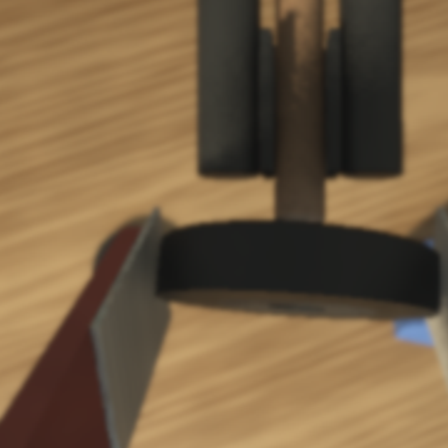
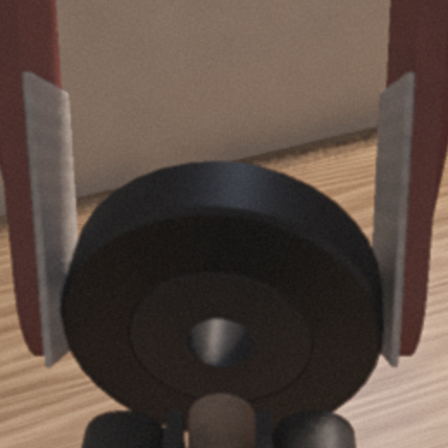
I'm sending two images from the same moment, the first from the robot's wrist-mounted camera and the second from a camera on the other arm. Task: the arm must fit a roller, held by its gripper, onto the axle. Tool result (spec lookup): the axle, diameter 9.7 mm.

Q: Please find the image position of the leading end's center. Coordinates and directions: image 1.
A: [300, 249]

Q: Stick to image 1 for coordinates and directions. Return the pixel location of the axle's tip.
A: [300, 222]

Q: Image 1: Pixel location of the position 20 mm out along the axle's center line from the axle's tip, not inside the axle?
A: [300, 330]

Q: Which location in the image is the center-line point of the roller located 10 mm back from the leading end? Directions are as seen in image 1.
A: [296, 307]

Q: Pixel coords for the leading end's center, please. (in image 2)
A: [220, 343]

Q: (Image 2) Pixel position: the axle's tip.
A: [221, 412]

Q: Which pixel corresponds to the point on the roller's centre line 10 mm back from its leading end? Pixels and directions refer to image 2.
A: [226, 296]

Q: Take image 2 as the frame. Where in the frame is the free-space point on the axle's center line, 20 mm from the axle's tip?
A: [224, 321]

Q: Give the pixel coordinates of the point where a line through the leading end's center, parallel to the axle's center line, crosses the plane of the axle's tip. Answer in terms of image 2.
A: [219, 374]

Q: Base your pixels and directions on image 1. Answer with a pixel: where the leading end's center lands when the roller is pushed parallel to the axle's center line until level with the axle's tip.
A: [300, 213]

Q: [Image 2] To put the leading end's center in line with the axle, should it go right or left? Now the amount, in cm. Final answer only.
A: 0.0 cm

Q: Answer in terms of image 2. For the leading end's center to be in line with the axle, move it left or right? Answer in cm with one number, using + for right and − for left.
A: 0.0

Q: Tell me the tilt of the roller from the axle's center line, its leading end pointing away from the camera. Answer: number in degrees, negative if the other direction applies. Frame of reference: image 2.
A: 2

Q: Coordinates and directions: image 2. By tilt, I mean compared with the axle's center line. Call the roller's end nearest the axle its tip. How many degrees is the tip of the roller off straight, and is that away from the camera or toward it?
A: 2°, away from the camera

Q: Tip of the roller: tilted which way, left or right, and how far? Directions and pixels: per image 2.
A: 4° to the left

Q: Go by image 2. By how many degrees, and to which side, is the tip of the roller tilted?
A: 4° to the left

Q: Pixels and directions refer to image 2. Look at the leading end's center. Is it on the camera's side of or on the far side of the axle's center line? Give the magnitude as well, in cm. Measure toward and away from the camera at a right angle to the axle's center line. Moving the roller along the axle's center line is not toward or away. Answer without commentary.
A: 0.8 cm to the camera's side

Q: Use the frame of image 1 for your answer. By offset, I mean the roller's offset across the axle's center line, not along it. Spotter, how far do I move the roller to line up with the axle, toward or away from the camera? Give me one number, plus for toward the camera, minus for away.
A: -8 mm

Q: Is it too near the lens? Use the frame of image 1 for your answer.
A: Yes

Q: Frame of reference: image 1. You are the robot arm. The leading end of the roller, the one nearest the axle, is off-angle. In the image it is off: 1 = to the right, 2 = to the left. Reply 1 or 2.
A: 1
